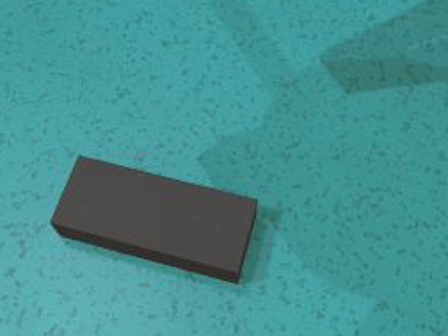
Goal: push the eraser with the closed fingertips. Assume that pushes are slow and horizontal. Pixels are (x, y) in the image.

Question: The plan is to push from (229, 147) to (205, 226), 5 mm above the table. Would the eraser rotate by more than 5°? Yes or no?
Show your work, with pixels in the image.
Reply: In the image, it goes mostly down.
The center of mass is at (156, 218).
The push's line passes right of the center of mass.
Pushing down, right of the center of mass, turns it clockwise.
Answer: Yes
